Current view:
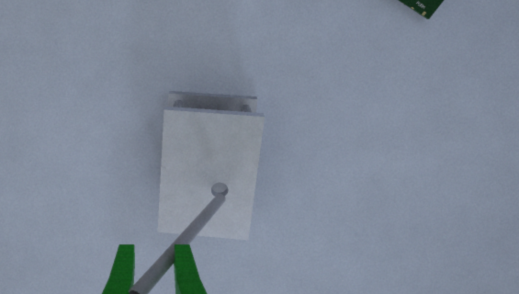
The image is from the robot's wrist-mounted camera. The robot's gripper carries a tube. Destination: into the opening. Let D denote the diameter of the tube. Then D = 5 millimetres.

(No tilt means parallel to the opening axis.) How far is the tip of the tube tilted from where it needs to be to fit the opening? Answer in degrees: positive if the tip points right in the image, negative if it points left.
+18°
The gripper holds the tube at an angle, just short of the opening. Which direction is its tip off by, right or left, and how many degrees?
Right, 18 degrees
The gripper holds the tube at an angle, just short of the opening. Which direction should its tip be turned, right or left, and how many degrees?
Left, 18 degrees
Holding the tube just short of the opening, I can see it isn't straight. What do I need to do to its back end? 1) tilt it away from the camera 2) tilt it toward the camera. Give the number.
1
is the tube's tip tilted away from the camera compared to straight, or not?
yes
